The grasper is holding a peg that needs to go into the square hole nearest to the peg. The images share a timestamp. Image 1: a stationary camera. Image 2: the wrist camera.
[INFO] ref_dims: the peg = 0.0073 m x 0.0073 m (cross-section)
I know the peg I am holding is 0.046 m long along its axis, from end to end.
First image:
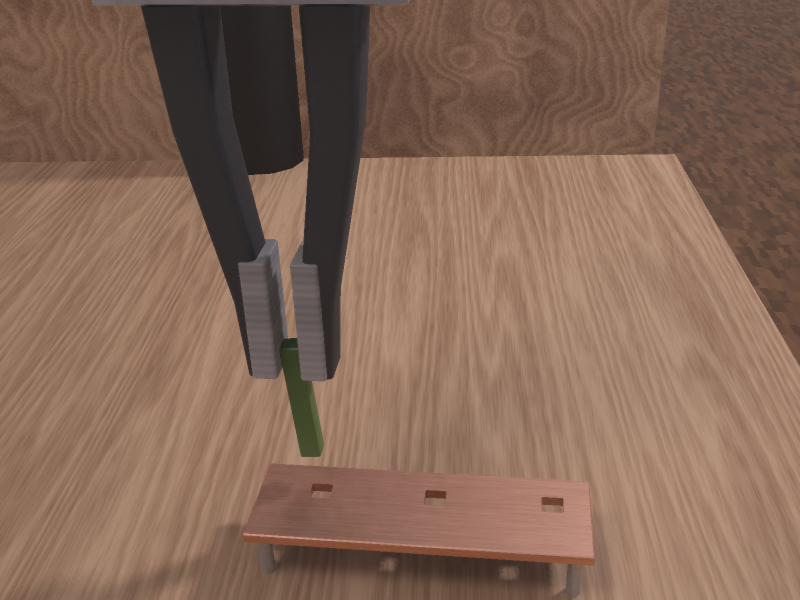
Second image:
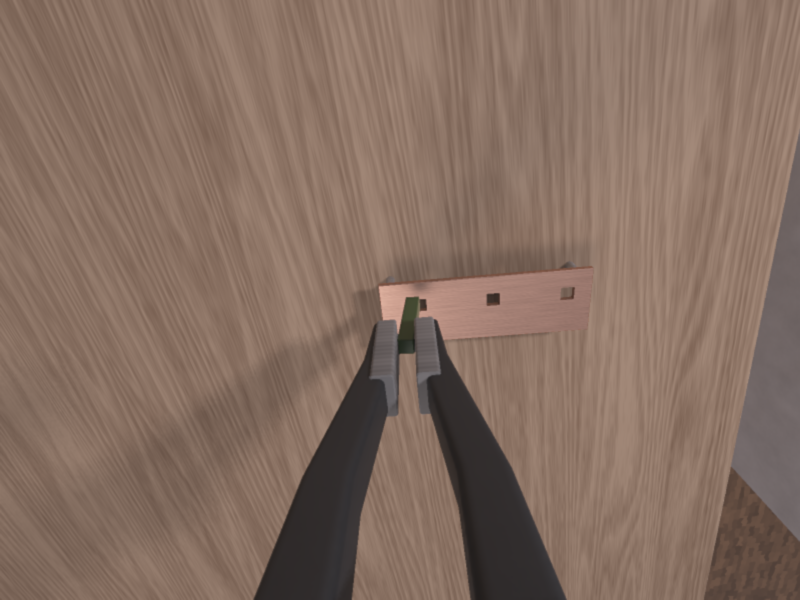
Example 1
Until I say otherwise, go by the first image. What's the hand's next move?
Swing the peg's rear end 5° right, pivoting on its tip. Shift the peg 1.5 mm right and 8.1 mm closer to the camera. Then slide it straight in.
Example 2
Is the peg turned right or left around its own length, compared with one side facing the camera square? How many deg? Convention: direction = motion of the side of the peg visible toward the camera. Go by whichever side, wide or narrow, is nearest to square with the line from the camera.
left, 19°
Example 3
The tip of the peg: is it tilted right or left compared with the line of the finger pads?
right
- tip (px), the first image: (312, 451)
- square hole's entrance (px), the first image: (321, 490)
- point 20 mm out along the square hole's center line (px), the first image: (316, 446)
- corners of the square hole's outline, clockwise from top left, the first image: (312, 483), (333, 484), (329, 498), (308, 497)
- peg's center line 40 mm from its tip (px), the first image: (294, 357)
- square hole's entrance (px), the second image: (420, 305)
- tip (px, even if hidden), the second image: (412, 302)
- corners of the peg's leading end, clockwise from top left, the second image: (406, 297), (418, 297), (419, 307), (407, 308)
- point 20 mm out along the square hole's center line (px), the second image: (421, 321)
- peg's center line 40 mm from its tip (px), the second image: (406, 340)
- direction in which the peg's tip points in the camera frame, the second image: [0.10, -0.42, 0.90]
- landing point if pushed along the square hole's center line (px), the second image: (412, 293)
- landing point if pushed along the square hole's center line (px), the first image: (315, 476)
